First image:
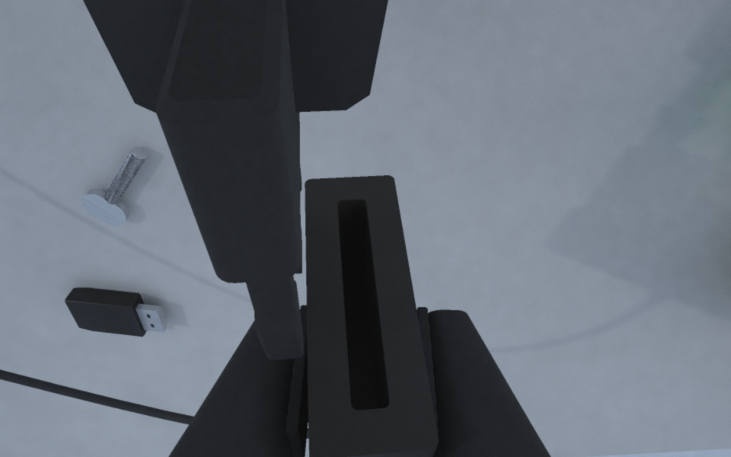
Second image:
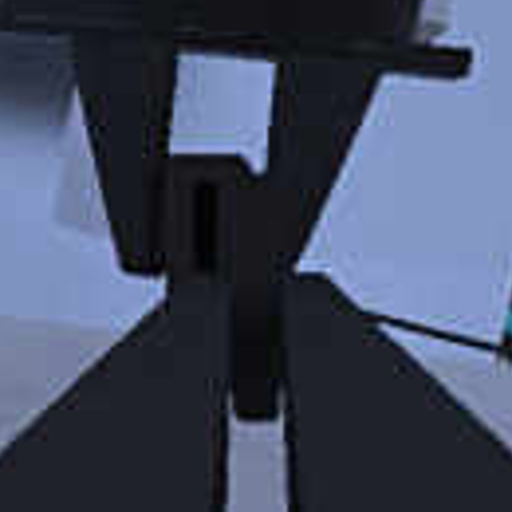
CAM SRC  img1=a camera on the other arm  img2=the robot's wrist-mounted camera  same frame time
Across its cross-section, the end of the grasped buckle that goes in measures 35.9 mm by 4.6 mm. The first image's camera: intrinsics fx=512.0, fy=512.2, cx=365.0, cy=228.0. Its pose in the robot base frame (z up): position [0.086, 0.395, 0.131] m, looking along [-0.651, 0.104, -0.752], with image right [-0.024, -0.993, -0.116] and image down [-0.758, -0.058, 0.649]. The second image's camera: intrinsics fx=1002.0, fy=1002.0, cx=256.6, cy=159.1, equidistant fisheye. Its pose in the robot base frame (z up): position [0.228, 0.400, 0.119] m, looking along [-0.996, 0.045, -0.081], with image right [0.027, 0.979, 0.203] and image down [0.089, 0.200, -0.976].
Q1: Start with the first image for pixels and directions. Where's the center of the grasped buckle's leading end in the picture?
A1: [286, 256]

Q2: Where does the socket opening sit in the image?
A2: [359, 288]

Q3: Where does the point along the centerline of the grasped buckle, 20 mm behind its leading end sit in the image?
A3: [269, 154]

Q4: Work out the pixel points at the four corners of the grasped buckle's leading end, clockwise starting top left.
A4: [273, 178], [301, 176], [303, 357], [267, 360]

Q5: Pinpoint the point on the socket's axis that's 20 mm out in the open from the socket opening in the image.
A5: [361, 199]

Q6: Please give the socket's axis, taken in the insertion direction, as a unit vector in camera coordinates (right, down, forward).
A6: [-0.02, 0.63, 0.78]

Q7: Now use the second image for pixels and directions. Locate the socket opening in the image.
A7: [205, 270]

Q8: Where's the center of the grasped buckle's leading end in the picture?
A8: [257, 288]

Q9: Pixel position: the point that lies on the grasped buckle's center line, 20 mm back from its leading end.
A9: [257, 292]

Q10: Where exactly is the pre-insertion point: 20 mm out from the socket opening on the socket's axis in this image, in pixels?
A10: [199, 272]

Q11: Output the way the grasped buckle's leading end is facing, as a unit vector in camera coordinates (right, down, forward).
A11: [0.00, 0.09, 1.00]

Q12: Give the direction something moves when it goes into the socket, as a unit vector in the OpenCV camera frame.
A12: [0.00, 0.09, 1.00]

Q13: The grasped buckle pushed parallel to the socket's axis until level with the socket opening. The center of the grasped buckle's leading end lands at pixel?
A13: [257, 287]

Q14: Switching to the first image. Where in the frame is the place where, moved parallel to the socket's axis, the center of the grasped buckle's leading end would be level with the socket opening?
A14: [289, 273]

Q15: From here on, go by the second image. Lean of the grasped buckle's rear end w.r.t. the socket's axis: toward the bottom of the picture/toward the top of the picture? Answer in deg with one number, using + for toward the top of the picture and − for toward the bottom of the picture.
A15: 0.0

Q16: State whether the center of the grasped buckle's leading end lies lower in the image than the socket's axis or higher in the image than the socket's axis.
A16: Lower

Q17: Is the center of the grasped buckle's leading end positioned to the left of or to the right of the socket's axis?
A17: Right

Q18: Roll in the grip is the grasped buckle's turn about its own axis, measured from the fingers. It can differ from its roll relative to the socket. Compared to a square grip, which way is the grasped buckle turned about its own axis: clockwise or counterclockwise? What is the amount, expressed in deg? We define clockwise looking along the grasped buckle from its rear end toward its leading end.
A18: 0.0°

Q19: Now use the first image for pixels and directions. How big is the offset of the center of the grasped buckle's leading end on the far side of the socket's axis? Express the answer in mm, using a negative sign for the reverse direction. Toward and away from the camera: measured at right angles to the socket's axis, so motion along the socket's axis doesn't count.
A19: 4

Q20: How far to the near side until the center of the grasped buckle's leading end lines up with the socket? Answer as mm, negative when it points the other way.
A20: 4
